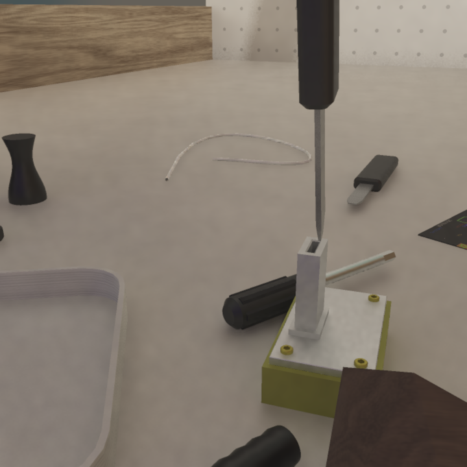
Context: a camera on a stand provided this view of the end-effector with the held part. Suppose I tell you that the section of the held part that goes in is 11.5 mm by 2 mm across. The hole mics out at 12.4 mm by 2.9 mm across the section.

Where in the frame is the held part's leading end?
(320, 236)

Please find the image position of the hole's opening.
(313, 246)

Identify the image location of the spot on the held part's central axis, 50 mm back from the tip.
(319, 108)

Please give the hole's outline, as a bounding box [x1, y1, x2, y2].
[306, 239, 319, 252]

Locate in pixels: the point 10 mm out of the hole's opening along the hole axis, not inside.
(314, 222)

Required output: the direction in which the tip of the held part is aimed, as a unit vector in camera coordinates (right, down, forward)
[0.09, 0.87, 0.49]

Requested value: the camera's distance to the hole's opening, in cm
22.0 cm

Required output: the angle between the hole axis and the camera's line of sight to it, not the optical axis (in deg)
67 degrees

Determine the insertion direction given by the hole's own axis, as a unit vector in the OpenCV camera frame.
[0.01, 0.93, 0.37]

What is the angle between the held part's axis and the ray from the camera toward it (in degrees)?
60 degrees

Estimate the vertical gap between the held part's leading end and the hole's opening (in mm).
6.2 mm

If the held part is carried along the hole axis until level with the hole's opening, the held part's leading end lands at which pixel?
(319, 251)

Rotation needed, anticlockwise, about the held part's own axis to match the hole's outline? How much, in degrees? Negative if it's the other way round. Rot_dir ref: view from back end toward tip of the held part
-3

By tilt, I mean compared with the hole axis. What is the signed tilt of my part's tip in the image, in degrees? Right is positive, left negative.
3°

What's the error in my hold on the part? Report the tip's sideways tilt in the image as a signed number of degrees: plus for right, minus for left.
3°

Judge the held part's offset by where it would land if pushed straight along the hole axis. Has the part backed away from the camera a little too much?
No

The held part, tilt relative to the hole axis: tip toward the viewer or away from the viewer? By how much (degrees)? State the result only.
Away, 8 degrees

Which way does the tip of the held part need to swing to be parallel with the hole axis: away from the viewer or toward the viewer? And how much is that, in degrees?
Toward, 8 degrees

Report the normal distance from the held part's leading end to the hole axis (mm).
5.7 mm
